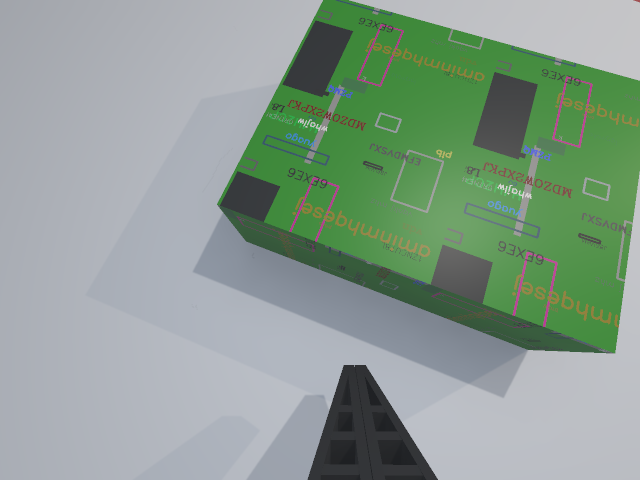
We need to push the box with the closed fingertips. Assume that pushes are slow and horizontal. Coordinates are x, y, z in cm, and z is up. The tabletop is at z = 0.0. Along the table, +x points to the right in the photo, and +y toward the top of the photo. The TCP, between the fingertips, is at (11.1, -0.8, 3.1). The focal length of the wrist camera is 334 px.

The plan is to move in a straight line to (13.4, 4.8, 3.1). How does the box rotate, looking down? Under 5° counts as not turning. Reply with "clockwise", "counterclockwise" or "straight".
straight

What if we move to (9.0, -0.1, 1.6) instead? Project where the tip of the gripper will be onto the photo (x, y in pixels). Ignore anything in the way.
(296, 354)

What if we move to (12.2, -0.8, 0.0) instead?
(374, 370)
